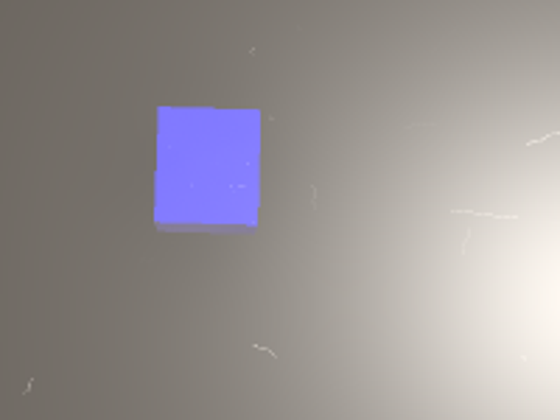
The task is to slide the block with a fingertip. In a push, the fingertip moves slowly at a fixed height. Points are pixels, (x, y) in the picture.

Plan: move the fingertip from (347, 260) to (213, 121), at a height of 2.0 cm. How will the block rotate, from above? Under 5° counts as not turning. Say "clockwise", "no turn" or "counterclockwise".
counterclockwise
